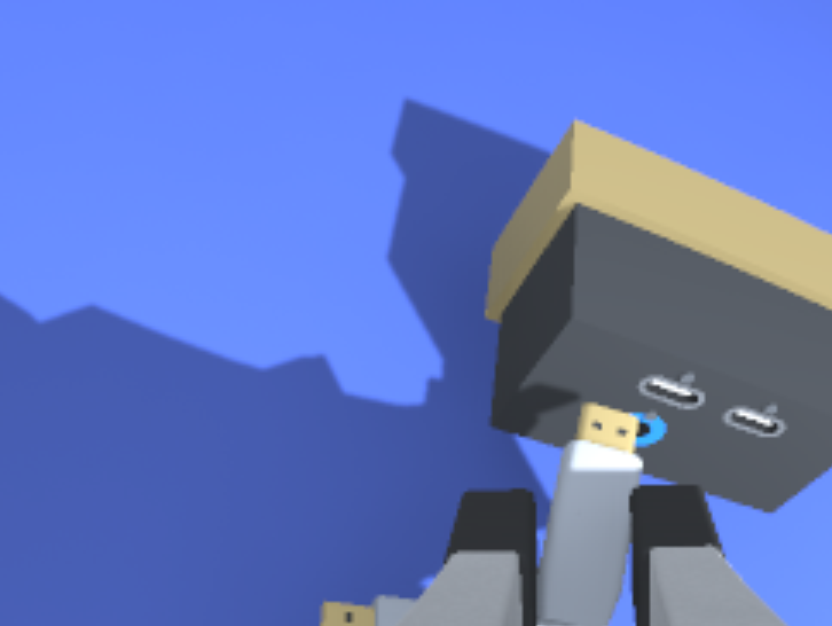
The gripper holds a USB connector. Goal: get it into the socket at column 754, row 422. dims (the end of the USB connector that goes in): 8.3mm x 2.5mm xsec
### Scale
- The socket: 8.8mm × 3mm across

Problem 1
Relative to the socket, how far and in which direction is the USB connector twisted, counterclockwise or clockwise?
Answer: It's twisted 12° counterclockwise.
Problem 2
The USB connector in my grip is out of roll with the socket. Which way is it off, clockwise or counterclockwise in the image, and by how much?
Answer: Counterclockwise, by 12°.
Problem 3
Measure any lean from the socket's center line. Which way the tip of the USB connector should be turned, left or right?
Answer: It should be turned to the left.
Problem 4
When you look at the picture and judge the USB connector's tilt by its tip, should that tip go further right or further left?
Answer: The tip should go further left.
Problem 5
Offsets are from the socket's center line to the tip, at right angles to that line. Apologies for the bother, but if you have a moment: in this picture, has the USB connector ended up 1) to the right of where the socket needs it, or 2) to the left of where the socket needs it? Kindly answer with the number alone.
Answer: 2
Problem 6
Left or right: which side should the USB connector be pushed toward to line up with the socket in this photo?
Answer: right
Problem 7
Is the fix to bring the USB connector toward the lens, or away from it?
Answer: Away from the lens, 13.3 mm.
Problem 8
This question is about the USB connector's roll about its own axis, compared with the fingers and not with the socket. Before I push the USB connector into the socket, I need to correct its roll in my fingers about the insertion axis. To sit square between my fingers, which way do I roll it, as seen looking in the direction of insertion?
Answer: Counterclockwise
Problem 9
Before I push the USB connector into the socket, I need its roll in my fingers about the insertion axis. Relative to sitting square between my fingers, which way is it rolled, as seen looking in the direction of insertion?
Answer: Clockwise
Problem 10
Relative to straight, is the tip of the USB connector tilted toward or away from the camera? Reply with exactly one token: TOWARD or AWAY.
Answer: TOWARD
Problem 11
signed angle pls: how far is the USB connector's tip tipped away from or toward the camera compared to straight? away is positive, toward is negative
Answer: -6°
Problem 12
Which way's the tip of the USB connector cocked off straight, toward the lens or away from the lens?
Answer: Toward
